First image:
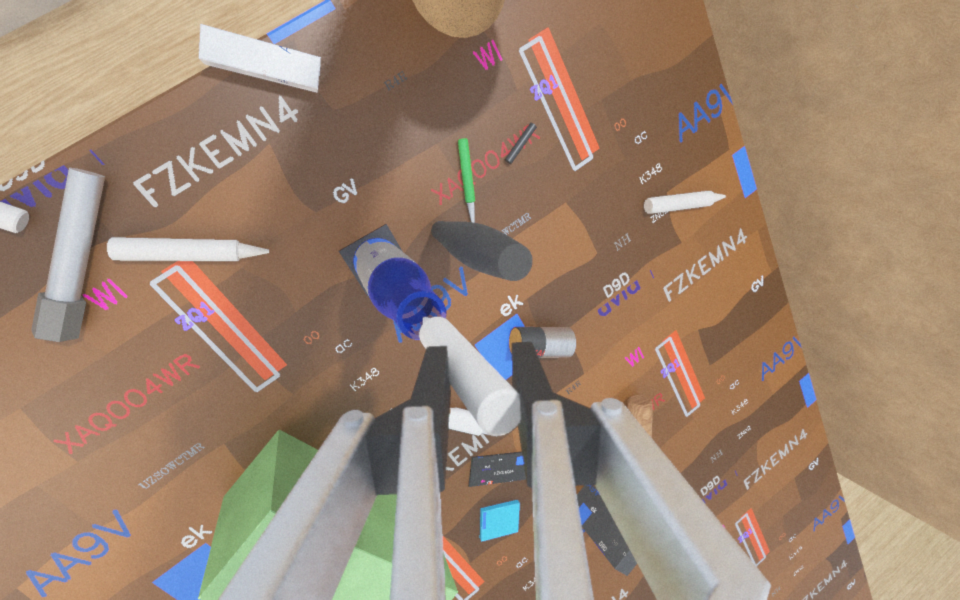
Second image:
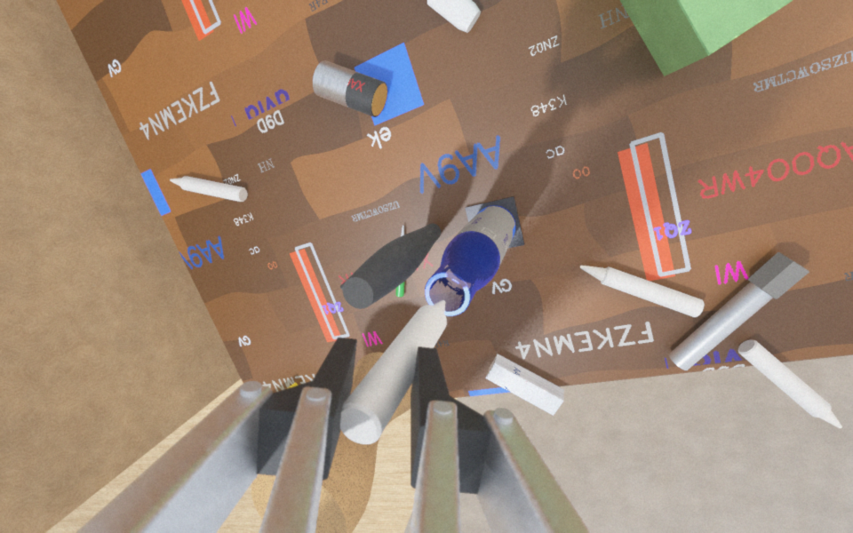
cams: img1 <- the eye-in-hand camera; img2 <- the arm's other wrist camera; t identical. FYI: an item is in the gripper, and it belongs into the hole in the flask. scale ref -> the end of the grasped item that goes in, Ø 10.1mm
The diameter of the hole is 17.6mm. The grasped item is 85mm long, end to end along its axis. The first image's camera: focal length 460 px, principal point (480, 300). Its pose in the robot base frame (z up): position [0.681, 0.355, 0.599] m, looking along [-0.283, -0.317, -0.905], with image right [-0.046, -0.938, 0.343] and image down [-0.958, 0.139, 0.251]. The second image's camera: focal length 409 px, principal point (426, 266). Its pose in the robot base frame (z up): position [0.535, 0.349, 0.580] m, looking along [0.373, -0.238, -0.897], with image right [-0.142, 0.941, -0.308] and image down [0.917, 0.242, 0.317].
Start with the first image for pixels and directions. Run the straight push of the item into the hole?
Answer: Yes. It's lined up and straight, so push it straight in.
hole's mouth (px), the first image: (422, 316)
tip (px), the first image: (425, 319)
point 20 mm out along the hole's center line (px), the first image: (433, 330)
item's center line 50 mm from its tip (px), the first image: (461, 363)
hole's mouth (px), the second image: (446, 294)
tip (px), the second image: (443, 302)
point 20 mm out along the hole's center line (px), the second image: (434, 312)
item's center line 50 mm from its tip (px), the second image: (403, 359)
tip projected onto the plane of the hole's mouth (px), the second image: (447, 296)
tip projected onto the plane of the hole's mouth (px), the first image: (421, 314)
